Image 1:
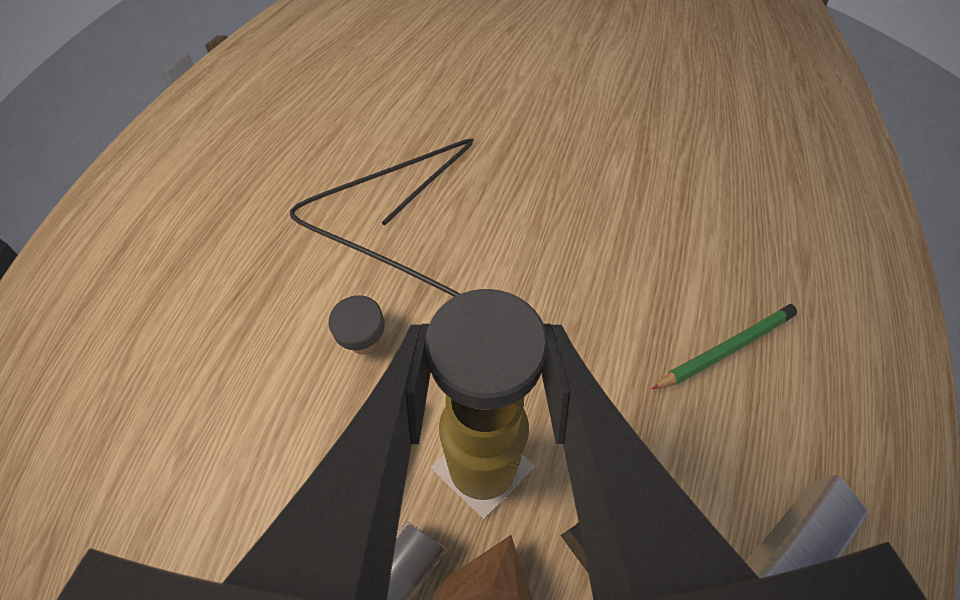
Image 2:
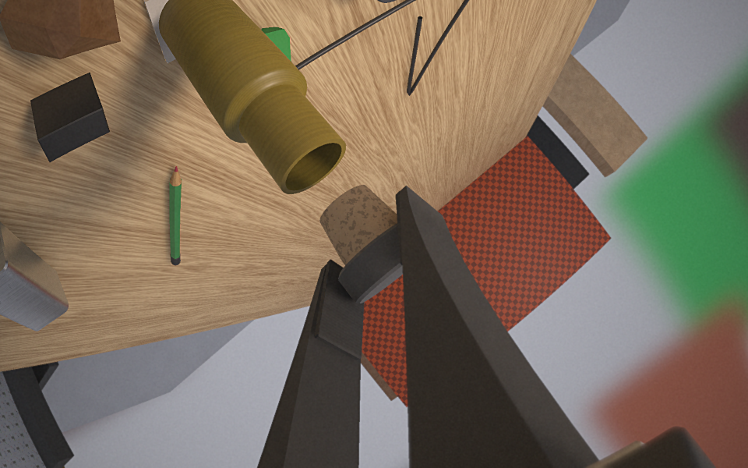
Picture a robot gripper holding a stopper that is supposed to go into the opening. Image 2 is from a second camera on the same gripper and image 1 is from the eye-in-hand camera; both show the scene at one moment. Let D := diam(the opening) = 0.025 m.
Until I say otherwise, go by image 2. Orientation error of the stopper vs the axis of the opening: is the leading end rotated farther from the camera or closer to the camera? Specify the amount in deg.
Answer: 0°
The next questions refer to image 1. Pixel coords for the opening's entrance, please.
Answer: (484, 399)
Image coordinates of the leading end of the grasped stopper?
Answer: (485, 380)
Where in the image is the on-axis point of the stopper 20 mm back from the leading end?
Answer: (486, 355)
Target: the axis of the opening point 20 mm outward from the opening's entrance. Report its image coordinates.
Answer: (485, 378)
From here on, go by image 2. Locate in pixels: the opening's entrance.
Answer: (314, 167)
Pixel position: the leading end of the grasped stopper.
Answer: (343, 204)
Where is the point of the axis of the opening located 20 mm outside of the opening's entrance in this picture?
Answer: (346, 208)
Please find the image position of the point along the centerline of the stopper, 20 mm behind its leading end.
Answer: (378, 248)
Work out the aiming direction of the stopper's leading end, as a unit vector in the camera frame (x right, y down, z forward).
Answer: [-0.61, -0.77, 0.18]
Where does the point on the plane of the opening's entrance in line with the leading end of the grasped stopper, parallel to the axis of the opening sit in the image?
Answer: (314, 167)
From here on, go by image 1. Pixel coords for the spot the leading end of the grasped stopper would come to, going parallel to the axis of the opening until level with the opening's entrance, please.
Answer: (485, 400)
